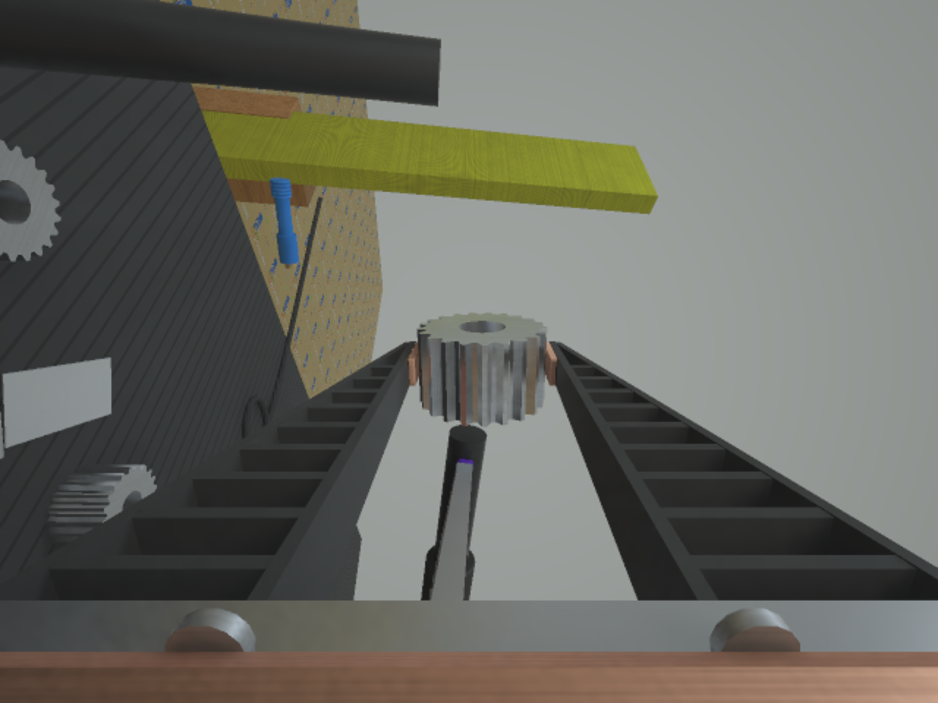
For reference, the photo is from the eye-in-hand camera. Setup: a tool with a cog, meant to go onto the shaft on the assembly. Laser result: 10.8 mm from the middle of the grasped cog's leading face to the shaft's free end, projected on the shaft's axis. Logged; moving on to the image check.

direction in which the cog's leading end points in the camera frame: [0.00, 0.96, 0.30]

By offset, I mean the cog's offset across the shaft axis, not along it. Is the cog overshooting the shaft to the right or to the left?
right

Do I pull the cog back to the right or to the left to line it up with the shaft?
left
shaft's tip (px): (468, 433)
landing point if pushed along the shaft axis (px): (477, 432)

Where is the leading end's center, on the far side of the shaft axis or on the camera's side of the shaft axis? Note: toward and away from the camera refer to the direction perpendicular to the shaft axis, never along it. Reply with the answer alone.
far side

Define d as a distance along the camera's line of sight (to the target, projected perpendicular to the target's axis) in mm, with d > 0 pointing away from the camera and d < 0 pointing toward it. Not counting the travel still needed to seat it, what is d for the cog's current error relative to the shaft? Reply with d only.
1.4
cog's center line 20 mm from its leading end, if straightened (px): (492, 329)
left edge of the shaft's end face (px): (449, 430)

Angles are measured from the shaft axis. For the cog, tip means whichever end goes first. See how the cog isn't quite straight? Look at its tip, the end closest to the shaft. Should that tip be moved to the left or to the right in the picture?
Left

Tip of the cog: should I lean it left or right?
Left.
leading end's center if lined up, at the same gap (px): (473, 398)
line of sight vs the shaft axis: 62°
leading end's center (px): (482, 398)
